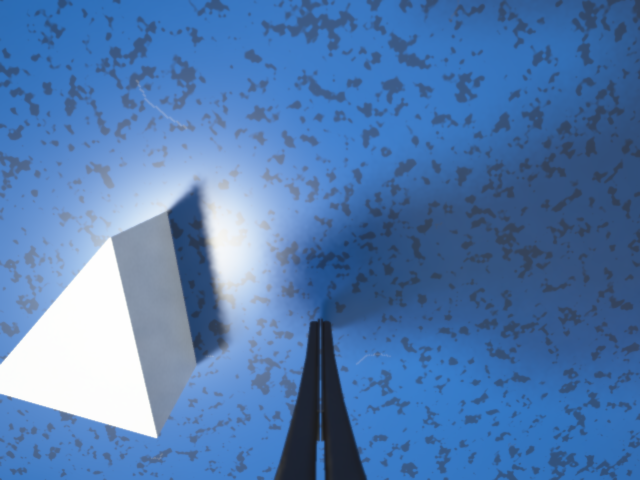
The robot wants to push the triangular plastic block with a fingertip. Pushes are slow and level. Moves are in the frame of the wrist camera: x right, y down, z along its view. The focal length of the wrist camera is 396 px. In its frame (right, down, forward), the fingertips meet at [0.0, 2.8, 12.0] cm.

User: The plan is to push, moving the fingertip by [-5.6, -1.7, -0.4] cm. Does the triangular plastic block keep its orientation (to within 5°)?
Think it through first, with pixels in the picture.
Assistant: The push goes from [320, 330] to [128, 275].
In the picture, it goes mostly left.
The center of mass is at [117, 327]. Projected to the push's height, it's at [133, 312].
The push's line passes above the center of mass.
Pushing left, above the center of mass, turns it counterclockwise.
Answer: No.

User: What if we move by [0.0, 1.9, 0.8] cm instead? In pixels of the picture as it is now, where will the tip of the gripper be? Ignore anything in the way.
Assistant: [320, 383]
